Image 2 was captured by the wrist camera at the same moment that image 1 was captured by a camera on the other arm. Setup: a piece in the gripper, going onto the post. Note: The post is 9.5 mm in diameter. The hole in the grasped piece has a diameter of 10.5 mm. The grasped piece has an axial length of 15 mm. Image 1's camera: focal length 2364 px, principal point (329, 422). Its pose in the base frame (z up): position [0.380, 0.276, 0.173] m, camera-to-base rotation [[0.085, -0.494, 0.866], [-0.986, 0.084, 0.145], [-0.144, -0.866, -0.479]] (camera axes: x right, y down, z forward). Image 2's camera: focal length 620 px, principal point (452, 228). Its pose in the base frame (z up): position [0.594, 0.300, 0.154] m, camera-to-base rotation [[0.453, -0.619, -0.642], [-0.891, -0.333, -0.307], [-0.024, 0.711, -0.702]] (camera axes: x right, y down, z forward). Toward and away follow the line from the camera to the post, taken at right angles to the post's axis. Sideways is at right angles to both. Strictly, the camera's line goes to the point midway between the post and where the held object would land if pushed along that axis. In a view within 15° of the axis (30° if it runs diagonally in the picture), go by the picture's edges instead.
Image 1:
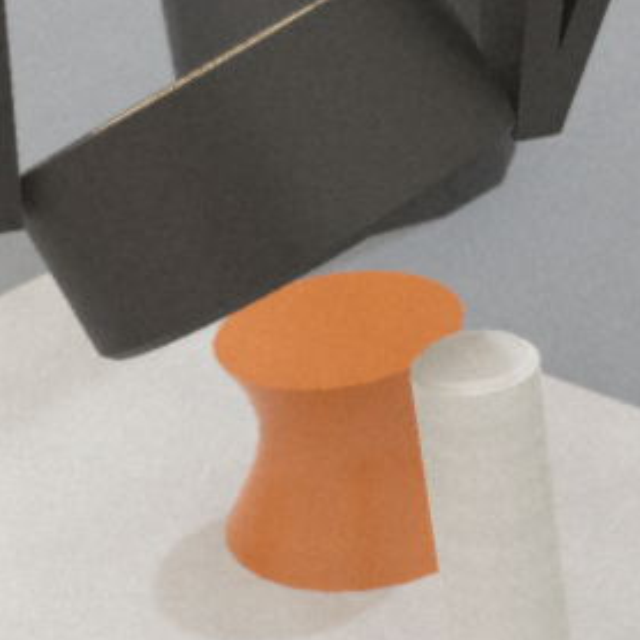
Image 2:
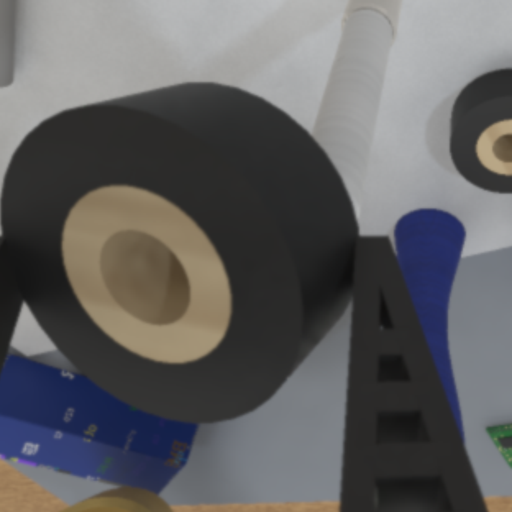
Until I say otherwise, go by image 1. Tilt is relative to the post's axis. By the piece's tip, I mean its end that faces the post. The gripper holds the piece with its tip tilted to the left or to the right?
The tip is tilted to the right.

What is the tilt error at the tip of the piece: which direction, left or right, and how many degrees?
Right, 21.0°

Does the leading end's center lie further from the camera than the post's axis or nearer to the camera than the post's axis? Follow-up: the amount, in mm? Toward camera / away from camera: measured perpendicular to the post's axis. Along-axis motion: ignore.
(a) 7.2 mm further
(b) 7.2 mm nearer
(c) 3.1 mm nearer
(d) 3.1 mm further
d

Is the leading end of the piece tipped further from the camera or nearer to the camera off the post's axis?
nearer

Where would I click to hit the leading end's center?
(310, 242)

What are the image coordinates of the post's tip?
(473, 355)

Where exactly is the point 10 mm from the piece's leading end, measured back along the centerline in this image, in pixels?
(241, 121)

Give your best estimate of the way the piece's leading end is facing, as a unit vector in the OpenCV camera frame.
[0.49, 0.85, 0.17]

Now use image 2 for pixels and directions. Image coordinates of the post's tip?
(324, 212)

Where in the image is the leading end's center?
(230, 226)

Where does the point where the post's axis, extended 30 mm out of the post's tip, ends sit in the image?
(276, 411)

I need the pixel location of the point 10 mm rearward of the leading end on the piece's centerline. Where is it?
(175, 260)

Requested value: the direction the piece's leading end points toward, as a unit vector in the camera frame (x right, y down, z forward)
[0.26, -0.36, 0.90]

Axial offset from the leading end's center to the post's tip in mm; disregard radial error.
9.4 mm

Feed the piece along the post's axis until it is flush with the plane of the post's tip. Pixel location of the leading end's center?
(249, 175)

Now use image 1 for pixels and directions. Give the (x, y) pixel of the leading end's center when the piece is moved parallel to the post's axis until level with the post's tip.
(329, 357)

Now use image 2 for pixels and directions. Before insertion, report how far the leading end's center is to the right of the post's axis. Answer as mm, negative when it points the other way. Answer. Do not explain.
-10.7

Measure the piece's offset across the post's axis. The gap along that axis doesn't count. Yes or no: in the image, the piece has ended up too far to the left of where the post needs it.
Yes

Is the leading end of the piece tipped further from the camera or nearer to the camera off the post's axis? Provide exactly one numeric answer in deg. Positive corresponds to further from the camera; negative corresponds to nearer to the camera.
+16.3

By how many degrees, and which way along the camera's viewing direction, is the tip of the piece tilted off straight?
16.3° away from the camera
